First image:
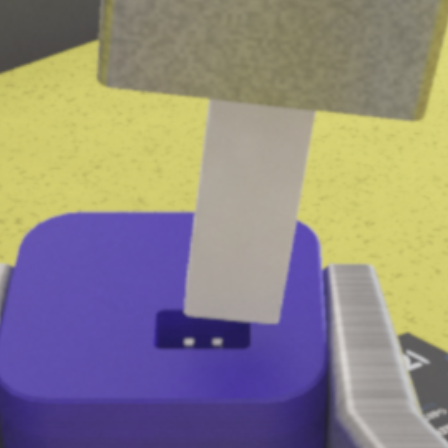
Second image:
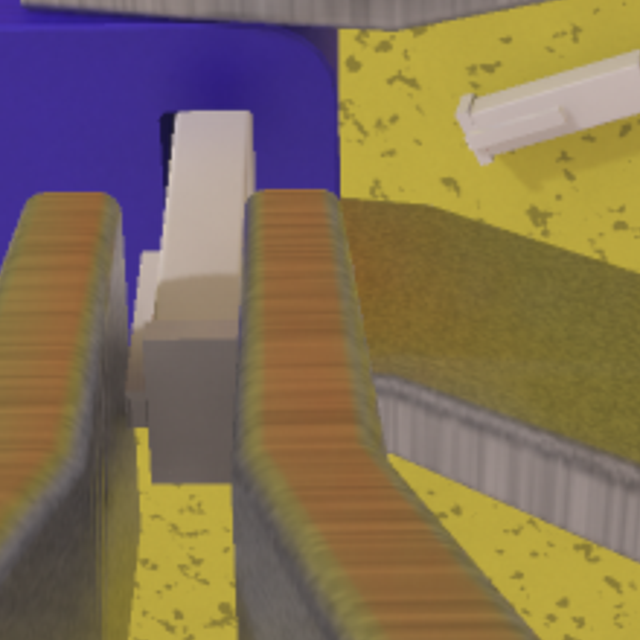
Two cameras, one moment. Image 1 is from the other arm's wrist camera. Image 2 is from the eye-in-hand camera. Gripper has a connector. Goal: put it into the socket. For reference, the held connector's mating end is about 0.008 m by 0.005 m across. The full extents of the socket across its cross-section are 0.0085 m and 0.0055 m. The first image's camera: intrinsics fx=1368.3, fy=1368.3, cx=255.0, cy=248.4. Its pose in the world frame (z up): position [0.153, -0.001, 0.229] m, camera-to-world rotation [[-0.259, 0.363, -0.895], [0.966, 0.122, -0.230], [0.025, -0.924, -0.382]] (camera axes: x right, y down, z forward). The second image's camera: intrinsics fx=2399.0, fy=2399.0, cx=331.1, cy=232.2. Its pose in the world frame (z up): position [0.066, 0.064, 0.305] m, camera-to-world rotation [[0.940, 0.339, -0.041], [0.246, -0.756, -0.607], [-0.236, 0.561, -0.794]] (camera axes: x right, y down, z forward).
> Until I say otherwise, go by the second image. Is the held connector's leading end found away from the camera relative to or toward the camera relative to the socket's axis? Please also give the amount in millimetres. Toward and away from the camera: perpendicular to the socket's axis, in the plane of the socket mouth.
3 mm toward

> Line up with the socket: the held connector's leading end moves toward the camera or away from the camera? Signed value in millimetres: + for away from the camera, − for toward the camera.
3

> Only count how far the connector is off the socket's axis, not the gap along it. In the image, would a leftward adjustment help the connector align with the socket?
Yes

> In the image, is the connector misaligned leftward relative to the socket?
No

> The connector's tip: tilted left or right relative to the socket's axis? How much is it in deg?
0°

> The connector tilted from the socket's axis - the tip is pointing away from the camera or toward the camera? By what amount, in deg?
7° away

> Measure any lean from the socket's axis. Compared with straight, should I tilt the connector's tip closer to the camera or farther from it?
Closer to the camera.
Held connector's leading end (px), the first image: (231, 303)
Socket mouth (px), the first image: (202, 329)
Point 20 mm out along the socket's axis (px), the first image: (196, 134)
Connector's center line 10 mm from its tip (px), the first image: (245, 208)
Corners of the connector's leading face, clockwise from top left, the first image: (186, 281), (277, 290), (278, 327), (183, 317)
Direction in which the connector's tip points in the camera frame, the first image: [-0.13, 0.80, 0.59]
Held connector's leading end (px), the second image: (216, 163)
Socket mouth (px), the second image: (202, 163)
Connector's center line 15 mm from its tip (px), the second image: (207, 279)
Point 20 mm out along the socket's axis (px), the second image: (189, 351)
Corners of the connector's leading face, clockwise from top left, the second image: (175, 109), (252, 108), (256, 216), (180, 217)
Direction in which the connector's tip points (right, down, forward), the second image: [-0.01, -0.49, 0.87]
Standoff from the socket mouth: 4 mm
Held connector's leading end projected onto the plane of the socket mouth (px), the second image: (218, 131)
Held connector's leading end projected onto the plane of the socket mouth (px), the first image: (232, 337)

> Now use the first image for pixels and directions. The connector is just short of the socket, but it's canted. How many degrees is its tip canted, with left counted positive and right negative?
+7°

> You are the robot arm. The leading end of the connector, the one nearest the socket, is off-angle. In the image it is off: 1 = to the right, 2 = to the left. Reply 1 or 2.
2
